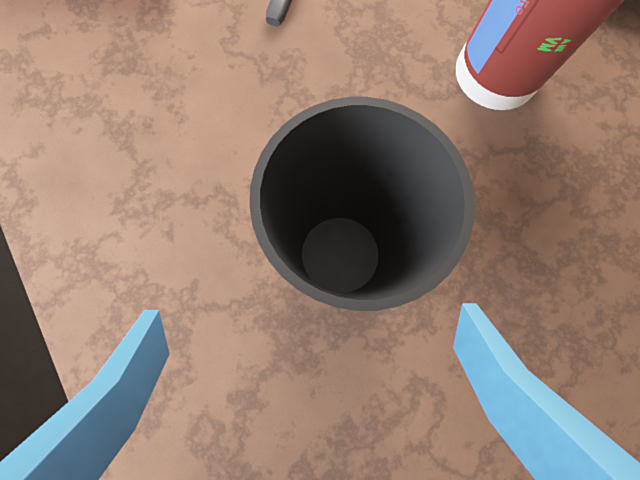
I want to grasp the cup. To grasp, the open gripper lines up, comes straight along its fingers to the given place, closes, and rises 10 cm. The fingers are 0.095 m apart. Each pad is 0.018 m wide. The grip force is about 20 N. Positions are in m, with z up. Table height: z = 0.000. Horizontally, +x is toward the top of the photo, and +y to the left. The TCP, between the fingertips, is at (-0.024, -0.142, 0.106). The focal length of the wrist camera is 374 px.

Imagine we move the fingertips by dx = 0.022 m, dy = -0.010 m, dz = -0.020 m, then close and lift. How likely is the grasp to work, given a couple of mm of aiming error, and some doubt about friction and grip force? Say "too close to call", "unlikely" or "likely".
too close to call
